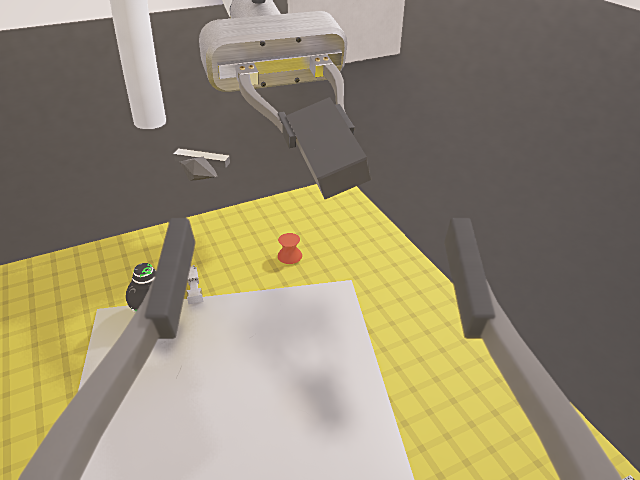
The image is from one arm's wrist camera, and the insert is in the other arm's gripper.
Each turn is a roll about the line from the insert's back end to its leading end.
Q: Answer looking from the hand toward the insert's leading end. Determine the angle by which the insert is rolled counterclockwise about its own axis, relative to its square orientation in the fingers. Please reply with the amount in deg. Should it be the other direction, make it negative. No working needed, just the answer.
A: -18
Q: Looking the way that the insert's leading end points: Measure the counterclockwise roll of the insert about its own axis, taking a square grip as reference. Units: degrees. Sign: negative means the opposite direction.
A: -18
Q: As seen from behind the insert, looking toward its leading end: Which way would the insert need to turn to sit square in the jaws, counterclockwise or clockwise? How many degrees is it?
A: Counterclockwise, 18 degrees
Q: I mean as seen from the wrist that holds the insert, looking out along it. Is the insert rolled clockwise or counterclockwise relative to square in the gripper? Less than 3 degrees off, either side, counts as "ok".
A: Clockwise
